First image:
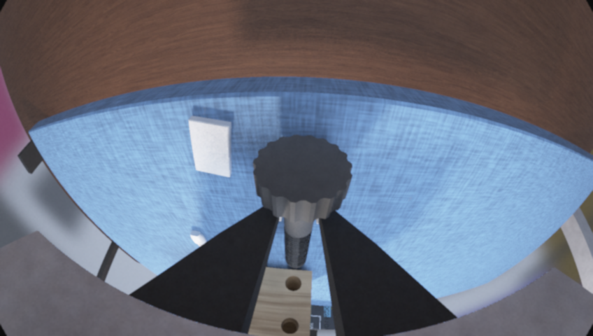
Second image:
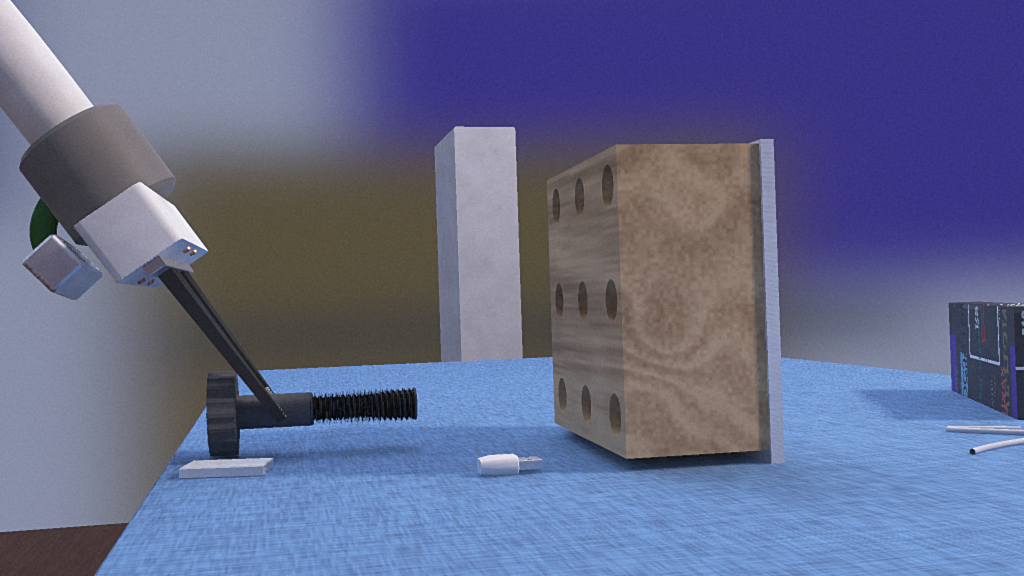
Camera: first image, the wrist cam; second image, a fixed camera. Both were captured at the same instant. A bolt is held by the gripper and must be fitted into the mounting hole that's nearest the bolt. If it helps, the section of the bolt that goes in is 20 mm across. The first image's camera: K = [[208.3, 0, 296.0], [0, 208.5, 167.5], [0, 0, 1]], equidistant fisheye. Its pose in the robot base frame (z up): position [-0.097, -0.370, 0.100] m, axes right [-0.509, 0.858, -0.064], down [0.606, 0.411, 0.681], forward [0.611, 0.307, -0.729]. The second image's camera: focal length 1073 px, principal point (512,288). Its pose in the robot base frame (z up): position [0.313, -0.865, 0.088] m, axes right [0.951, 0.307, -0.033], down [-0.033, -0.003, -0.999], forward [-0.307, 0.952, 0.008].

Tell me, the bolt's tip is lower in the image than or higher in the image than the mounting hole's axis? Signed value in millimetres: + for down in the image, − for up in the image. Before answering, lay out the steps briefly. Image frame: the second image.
Leading end at (415,403), mounting hole at (562,395)
Gap along the axis ≈ 88.6 mm
Pushed straight in, it lands at (562,396)
Its miss has a component of 0.9 px down in the image
Scale that way ≈ 1.67 px/mm
Offset = 0.9 / 1.67 = 0.5 mm
So: +0.5
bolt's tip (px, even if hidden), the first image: (295,258)
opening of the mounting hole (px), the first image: (293,283)
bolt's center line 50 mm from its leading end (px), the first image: (297,232)
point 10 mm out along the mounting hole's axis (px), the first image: (293,281)
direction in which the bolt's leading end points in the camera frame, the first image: [-0.03, 0.73, 0.68]
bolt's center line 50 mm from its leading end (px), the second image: (329,407)
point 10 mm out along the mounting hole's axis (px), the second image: (546,396)
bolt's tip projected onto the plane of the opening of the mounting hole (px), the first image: (293,283)

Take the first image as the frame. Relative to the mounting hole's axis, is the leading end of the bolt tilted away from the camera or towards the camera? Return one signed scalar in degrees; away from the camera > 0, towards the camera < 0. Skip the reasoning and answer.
0
